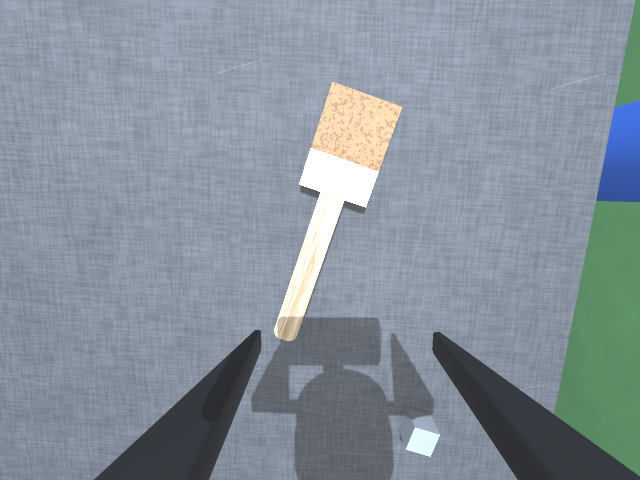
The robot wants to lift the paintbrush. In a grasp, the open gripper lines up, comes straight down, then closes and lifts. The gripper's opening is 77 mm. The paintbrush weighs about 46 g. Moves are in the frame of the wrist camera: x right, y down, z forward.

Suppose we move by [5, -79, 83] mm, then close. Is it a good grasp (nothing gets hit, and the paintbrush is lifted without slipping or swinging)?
Yes

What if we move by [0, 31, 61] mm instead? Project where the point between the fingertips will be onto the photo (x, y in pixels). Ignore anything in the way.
[338, 355]

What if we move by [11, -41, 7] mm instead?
[367, 248]

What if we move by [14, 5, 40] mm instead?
[364, 325]

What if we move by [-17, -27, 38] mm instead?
[310, 270]
